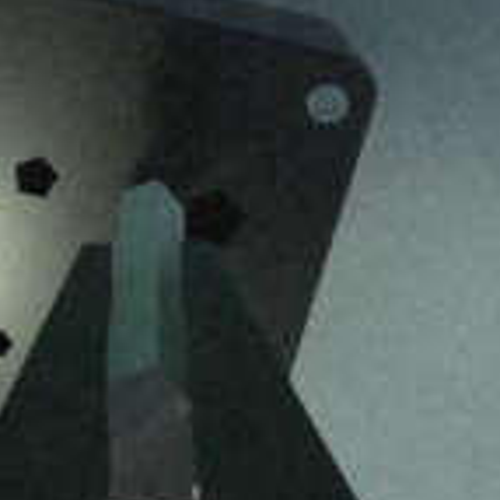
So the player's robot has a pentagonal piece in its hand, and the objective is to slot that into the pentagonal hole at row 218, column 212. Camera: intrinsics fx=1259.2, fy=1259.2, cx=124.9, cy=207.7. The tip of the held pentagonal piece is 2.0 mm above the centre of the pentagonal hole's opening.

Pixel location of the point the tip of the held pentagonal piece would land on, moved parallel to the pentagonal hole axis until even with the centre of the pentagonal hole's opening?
(149, 203)
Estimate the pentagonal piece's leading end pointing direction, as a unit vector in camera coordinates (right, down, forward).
[0.03, -0.33, 0.94]
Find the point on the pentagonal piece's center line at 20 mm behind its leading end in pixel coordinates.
(148, 277)
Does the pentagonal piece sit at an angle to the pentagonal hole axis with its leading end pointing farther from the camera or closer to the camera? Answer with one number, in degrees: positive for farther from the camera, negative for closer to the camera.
0
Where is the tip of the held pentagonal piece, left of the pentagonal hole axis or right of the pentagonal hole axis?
Left
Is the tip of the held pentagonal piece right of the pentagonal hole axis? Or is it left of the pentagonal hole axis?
Left
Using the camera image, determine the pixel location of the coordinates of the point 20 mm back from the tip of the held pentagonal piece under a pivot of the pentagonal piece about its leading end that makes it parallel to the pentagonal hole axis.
(150, 278)
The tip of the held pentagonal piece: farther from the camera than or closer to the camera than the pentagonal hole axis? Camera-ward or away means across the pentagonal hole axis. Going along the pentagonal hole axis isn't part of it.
Closer
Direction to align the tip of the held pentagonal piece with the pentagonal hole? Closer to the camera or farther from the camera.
Farther
